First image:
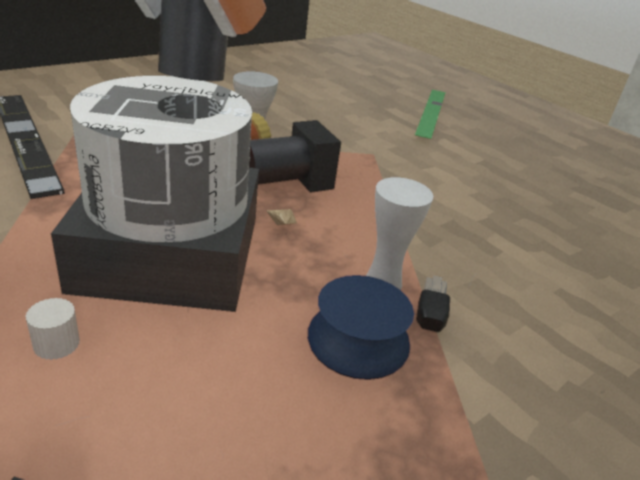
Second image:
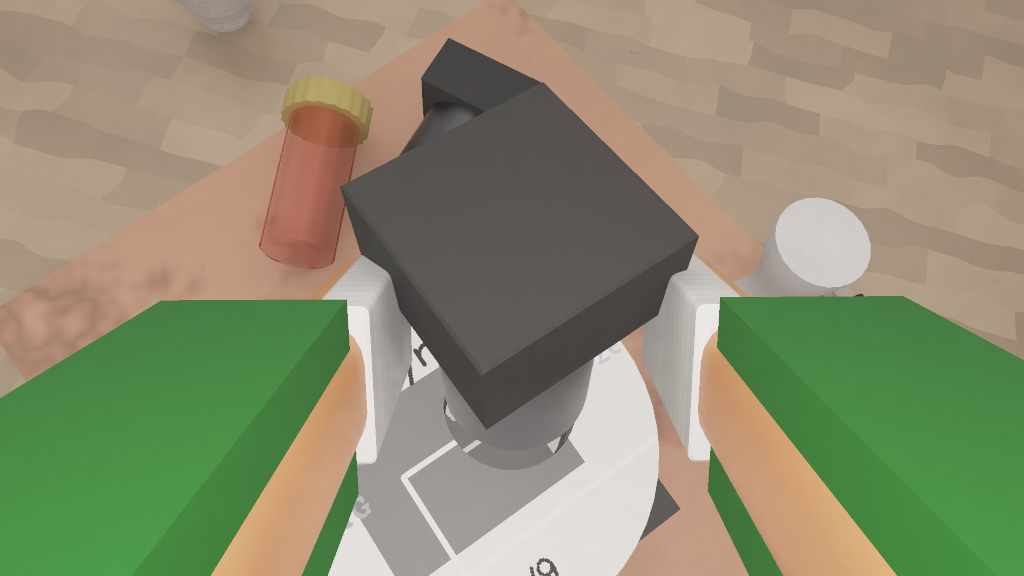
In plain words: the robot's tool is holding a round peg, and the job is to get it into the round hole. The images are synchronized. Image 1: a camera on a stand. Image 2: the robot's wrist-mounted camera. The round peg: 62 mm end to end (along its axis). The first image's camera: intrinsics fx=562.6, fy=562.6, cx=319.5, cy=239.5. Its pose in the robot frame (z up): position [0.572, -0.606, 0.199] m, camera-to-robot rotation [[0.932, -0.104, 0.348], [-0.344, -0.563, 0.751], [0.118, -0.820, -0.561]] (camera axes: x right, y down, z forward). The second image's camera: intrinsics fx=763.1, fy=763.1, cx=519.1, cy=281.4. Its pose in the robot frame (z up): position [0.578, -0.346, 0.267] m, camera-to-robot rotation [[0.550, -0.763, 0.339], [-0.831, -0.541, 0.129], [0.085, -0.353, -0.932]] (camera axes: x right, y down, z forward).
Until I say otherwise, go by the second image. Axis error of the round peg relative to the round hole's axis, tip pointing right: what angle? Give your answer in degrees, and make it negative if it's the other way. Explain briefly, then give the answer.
Tip at (515, 380)
50 mm back along its center line: (516, 252)
If it were straight, that would be at (541, 305)
The difference has a component of 24.9 px left
At about 6.3 px/mm, that's 24.9 / 6.3 = 4.0 mm
Its top leans asin(4.0 / 50) = 5° that way, so its tip points right
So: 5

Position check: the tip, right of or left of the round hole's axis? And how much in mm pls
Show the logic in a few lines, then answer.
Tip at (515, 380), round hole at (510, 401)
Gap along the axis ≈ 15.6 mm
Pushed straight in, it lands at (510, 396)
Its miss has a component of 0.3 px left
Scale that way ≈ 4.24 px/mm
Offset = 0.3 / 4.24 = 0.1 mm
So: Left, 0.1 mm

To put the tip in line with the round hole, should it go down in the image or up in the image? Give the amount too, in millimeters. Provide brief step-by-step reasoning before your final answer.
Tip at (515, 380), round hole at (510, 401)
Gap along the axis ≈ 15.6 mm
Pushed straight in, it lands at (510, 396)
Its miss has a component of 5.4 px up in the image
Scale that way ≈ 4.2 px/mm
Offset = 5.4 / 4.2 = 1.3 mm
So: Down, 1.3 mm

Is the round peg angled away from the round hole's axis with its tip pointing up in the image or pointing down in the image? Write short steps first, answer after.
Tip at (515, 380)
50 mm back along its center line: (516, 252)
If it were straight, that would be at (541, 305)
The difference has a component of 54.8 px up in the image
At about 5.91 px/mm, that's 54.8 / 5.91 = 9.3 mm
Its top leans asin(9.3 / 50) = 11° that way, so its tip points down in the image
So: Down
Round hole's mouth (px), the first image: (189, 106)
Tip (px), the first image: (191, 74)
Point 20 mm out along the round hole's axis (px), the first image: (189, 66)
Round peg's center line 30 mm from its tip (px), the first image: (196, 8)
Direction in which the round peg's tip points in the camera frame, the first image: [-0.16, 0.91, 0.38]
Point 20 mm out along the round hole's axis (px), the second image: (517, 381)
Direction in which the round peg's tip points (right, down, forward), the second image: [0.00, 0.52, 0.85]
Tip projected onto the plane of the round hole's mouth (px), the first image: (191, 105)

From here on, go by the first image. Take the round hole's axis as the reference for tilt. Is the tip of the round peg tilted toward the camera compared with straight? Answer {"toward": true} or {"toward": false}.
{"toward": true}
